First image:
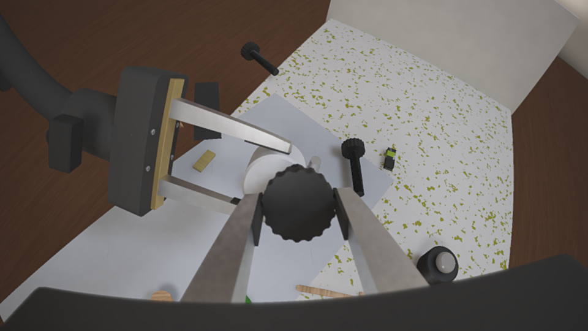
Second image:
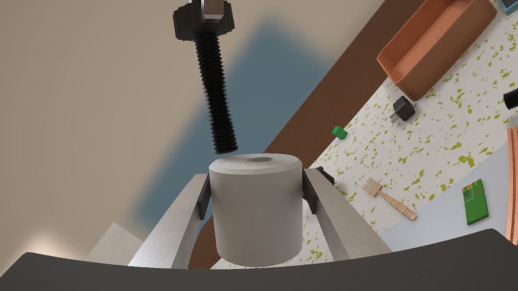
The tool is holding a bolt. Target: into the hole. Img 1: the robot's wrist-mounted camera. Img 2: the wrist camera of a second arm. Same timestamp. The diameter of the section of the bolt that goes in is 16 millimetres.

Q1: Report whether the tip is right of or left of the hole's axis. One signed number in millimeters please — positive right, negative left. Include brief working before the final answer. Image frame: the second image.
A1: Tip at [226, 151], hole at [260, 159]
Gap along the axis ≈ 4.3 mm
Pushed straight in, it lands at [227, 157]
Its miss has a component of 32.8 px left
Scale that way ≈ 1.6 px/mm
Offset = 32.8 / 1.6 = 20.5 mm
=> -20.5
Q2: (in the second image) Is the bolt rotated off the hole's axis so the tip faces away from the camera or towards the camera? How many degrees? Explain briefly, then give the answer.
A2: If it were straight, the bolt would be seen about 82° from end-on
It's seen about 80° from end-on
Its back end leans 82 - 80 = 2° towards the camera, so its tip points away from the camera
=> Away, 2 degrees
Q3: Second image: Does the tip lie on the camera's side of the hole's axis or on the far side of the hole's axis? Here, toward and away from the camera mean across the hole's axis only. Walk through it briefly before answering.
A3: The second image: tip at [226, 151], hole at [260, 159]
The first image: tip at [296, 173], hole at [275, 191]
Let g be the gap along the axis, d the offset away from the second image's camera, and s the offset to the right in the second image
s ≈ -20.5 mm
In the second image it looks 6.2 mm out along the axis: 0.98 g + 0.17 d + 0.01 s = 6.2
In the first image it looks 14.8 mm across the axis (right is positive): 0.99 d - 0.1 s = 14.8
Solving: g = 4.3 mm, d = 12.9 mm
=> Far side
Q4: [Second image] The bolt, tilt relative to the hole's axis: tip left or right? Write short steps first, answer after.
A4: Tip at [226, 151]
50 mm back along its center line: [212, 74]
If it were straight, that would be at [222, 73]
The difference has a component of 10.0 px left
At about 1.57 px/mm, that's 10.0 / 1.57 = 6.4 mm
Its back end leans asin(6.4 / 50) = 7° that way, so its tip points right
=> Right
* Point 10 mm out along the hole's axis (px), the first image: [275, 196]
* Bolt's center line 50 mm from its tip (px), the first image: [297, 187]
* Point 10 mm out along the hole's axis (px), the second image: [259, 143]
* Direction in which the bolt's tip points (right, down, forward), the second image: [0.17, 0.97, 0.17]
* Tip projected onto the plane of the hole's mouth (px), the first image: [296, 171]
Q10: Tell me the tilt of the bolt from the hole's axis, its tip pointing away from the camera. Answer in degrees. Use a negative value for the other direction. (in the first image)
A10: 8
